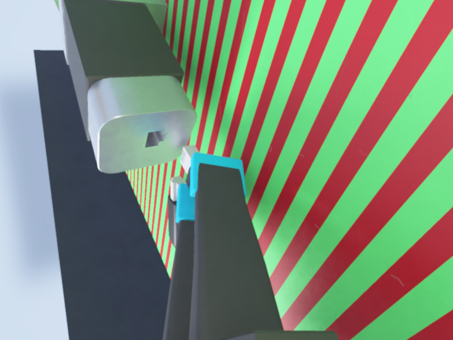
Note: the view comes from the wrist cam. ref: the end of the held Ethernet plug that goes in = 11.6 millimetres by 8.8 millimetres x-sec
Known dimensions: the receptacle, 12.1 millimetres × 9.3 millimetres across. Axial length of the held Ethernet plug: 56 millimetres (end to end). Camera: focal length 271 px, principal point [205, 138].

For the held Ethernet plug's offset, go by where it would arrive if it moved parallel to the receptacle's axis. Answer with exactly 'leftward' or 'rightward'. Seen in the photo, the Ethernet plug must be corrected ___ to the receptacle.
leftward
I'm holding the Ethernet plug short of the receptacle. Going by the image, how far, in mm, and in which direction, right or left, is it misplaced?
13 mm, right
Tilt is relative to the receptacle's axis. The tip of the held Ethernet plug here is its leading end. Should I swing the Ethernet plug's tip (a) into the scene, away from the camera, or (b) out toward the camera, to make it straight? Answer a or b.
b
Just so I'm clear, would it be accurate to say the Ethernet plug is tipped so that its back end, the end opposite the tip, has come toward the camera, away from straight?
Yes
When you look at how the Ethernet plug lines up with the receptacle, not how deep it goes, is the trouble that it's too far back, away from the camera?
Yes
